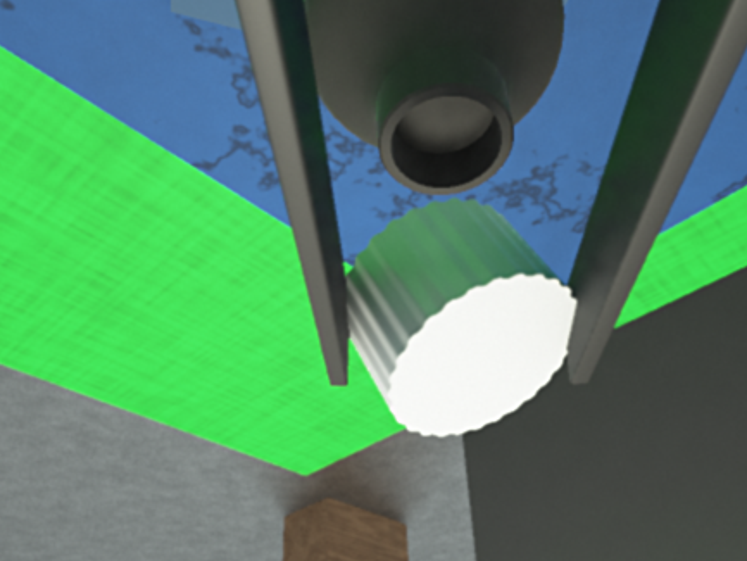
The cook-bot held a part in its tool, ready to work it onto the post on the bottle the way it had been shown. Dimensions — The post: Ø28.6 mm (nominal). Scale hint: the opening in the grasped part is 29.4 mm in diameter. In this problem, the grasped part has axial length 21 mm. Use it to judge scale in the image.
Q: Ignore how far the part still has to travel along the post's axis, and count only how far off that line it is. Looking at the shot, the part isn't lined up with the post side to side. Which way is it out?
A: Left
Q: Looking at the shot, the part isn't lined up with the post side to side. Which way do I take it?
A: Right
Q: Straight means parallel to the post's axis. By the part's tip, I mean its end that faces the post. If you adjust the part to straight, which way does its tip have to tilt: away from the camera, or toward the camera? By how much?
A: Toward the camera, 7 degrees
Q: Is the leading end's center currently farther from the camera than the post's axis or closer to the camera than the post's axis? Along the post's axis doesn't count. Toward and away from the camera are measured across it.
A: closer
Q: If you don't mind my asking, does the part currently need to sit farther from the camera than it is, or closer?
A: farther
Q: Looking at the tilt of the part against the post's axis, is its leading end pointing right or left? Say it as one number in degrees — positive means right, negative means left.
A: -22
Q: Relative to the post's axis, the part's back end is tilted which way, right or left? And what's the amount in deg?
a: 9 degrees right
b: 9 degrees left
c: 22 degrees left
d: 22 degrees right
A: d
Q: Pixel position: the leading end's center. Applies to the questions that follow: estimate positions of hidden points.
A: x=430, y=284
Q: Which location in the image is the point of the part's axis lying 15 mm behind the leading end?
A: x=468, y=337
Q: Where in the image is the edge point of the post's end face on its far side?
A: x=450, y=194
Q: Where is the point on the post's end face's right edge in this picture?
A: x=511, y=136
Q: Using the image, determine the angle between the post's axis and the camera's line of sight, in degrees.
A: 40
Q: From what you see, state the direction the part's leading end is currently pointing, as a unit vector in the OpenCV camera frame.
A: [-0.42, -0.70, 0.58]
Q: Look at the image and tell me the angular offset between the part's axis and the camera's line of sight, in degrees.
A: 47
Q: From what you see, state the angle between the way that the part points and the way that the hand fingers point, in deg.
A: 77
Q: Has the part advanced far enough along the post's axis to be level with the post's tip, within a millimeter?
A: no
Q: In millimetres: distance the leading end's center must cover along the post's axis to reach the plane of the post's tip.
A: 38 mm
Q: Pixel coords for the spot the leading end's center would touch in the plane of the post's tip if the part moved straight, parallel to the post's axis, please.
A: x=416, y=142
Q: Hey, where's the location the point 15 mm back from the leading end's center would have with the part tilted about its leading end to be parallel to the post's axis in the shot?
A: x=436, y=352
